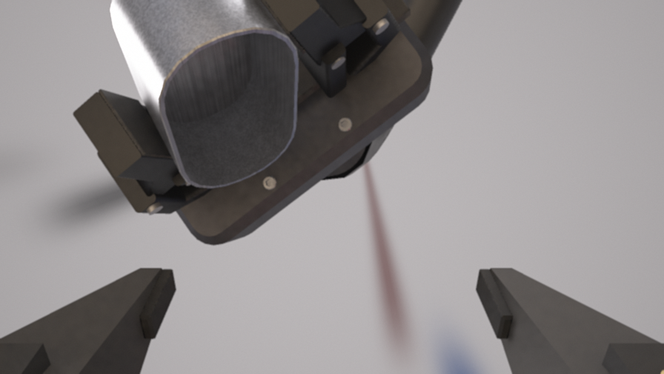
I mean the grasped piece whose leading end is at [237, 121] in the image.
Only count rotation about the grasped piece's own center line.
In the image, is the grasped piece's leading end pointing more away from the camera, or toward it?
toward
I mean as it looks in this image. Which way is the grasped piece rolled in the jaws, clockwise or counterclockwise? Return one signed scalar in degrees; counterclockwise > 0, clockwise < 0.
-30
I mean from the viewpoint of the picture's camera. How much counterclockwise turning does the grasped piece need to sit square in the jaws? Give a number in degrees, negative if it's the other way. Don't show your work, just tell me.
30
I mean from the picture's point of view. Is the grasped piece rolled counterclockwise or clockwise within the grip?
clockwise
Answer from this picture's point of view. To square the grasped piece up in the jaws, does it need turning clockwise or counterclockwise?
counterclockwise
